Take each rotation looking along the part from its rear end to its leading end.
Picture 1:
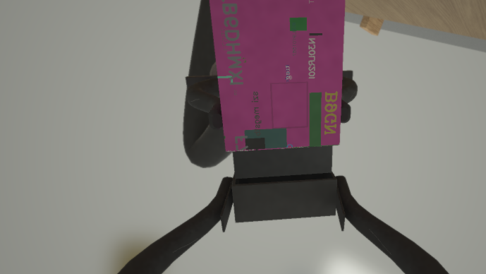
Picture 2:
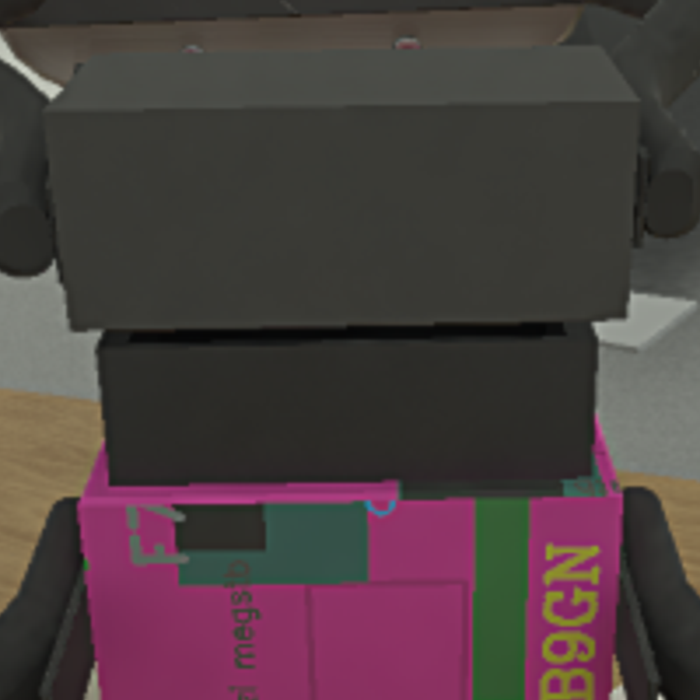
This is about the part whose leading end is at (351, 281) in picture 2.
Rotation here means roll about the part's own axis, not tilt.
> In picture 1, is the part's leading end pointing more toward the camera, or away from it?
Toward
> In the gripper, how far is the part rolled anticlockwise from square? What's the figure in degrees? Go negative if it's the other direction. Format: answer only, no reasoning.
-6
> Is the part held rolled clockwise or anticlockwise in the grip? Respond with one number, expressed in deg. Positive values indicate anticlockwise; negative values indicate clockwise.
-6
